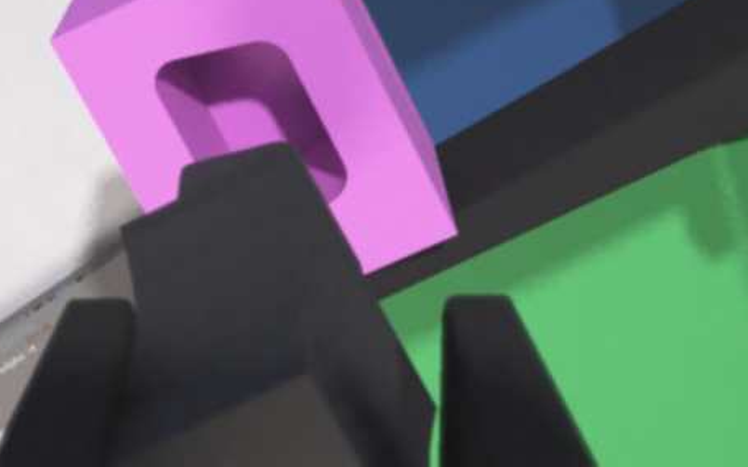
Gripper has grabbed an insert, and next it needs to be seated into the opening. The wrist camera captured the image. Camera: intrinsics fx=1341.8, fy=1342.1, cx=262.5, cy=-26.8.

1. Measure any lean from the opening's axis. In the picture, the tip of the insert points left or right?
left
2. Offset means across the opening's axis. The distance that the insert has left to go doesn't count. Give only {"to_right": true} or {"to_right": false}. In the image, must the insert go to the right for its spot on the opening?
{"to_right": false}
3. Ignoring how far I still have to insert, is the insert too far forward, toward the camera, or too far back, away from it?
It's too far back.
